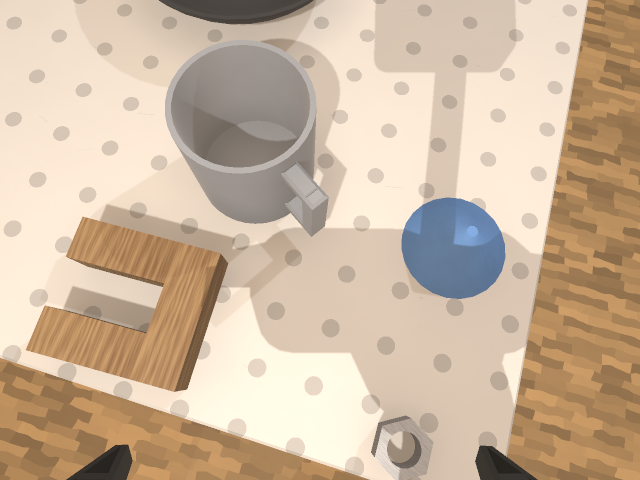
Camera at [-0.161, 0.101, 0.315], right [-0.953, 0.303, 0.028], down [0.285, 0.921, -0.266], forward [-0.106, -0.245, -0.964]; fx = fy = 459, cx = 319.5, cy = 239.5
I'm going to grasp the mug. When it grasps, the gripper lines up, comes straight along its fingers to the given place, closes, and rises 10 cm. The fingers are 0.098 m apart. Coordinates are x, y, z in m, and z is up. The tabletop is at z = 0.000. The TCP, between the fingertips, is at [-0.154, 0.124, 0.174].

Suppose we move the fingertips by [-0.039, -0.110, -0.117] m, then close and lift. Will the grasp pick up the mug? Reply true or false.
true
